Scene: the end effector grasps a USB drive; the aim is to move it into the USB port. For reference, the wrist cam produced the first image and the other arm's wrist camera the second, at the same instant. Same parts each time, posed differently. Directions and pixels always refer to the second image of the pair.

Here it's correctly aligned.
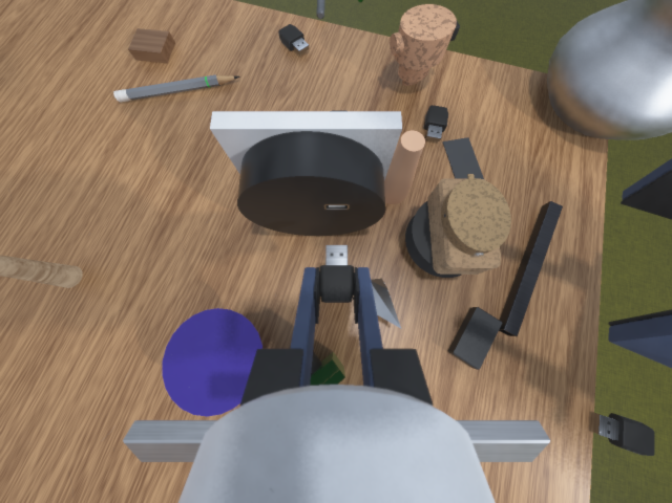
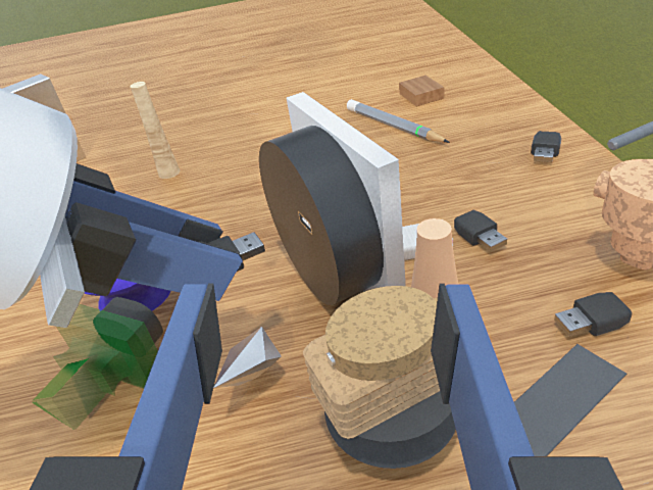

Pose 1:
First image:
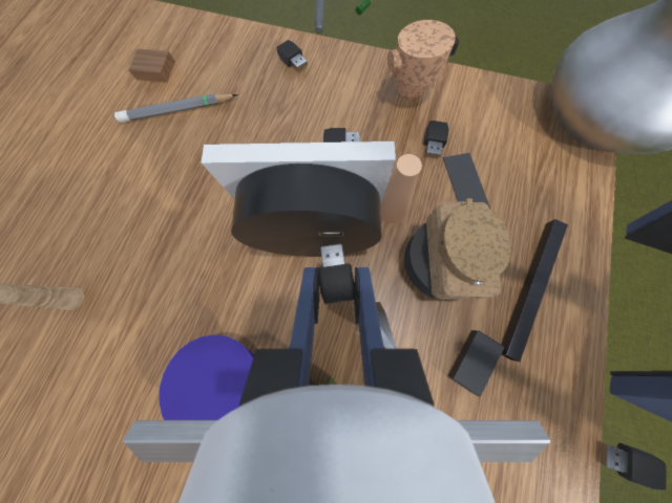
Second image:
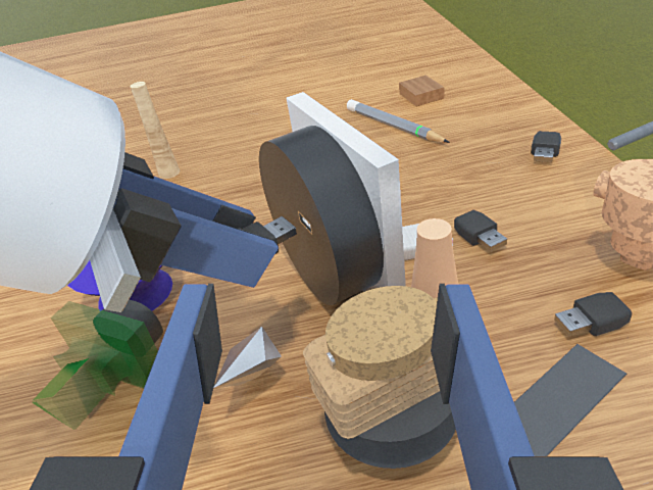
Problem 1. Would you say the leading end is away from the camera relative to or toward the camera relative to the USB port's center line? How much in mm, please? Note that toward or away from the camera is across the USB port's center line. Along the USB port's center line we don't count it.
Toward, 1.3 mm
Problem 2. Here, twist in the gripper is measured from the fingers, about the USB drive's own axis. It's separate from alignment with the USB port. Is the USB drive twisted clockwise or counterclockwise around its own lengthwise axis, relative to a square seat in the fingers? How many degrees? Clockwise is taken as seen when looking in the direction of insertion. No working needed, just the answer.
0 degrees
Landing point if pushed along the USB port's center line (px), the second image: [304, 218]
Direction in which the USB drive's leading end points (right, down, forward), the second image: [0.80, -0.46, 0.39]

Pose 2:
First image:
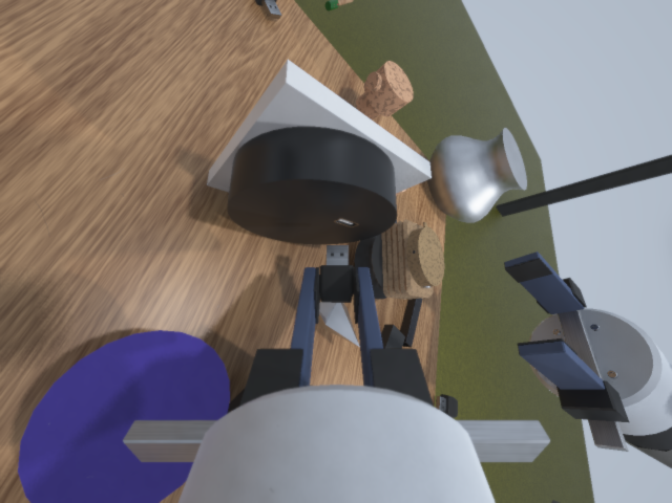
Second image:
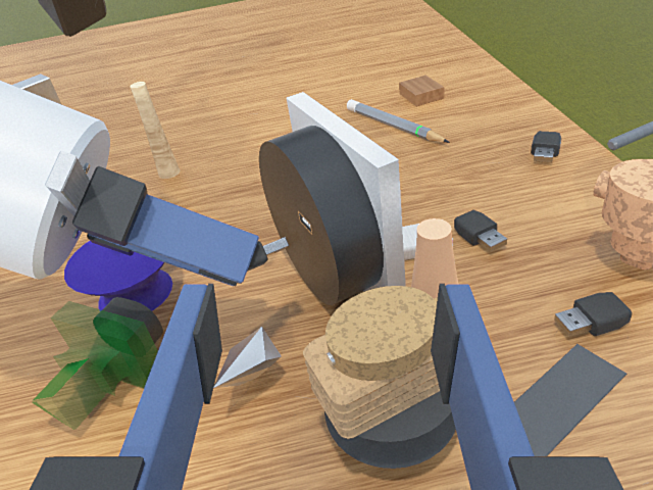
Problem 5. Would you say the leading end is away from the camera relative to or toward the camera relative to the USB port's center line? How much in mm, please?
Away, 4.8 mm
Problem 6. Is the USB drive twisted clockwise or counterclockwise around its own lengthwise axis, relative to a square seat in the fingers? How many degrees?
Counterclockwise, 2 degrees
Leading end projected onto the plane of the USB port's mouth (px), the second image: [307, 233]
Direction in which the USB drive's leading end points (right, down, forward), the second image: [0.88, -0.38, 0.28]

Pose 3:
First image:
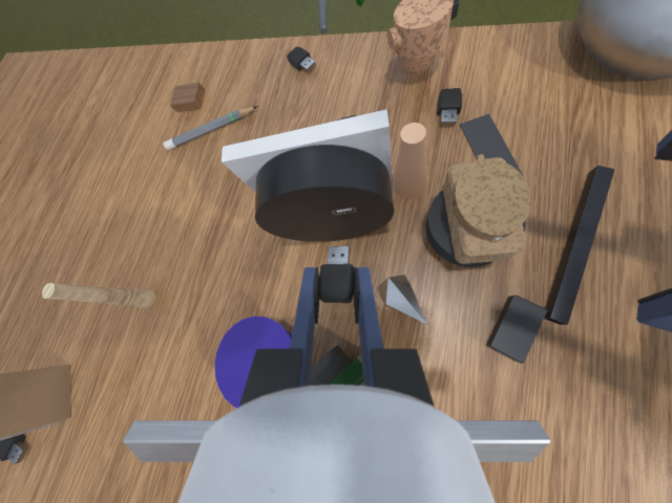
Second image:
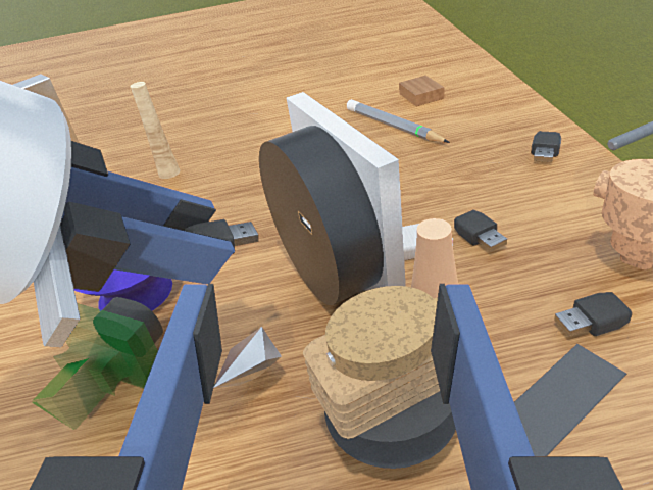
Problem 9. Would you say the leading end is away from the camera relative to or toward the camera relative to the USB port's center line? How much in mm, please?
Away, 0.7 mm
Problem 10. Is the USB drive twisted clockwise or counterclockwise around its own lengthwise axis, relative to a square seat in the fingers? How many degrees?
Counterclockwise, 14 degrees
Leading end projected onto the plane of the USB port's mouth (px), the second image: [300, 212]
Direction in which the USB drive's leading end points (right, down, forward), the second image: [0.93, -0.19, 0.33]

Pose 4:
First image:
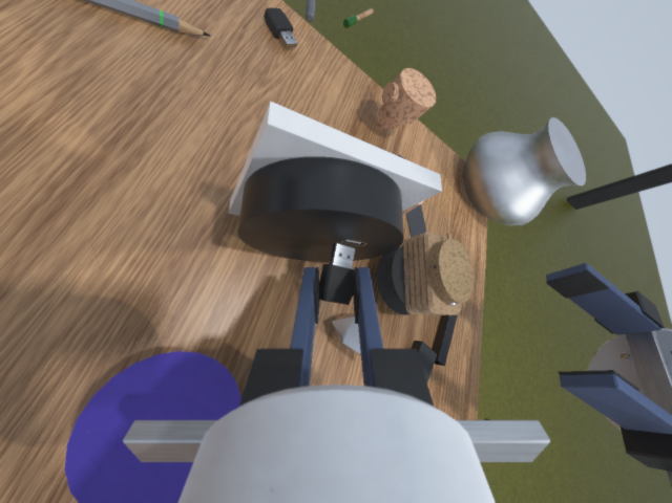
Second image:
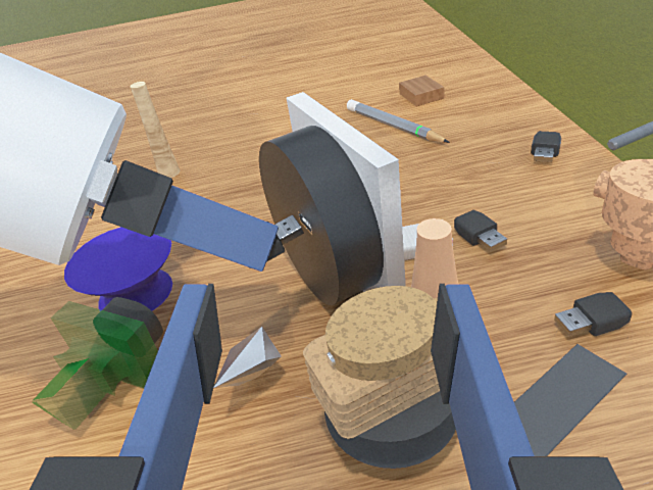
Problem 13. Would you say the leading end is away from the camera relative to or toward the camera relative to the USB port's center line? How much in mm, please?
Away, 5.3 mm
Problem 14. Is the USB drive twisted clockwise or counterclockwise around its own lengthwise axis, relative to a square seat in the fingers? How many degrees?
Clockwise, 29 degrees
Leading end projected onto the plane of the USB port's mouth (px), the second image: [301, 222]
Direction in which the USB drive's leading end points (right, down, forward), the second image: [0.87, -0.49, 0.11]
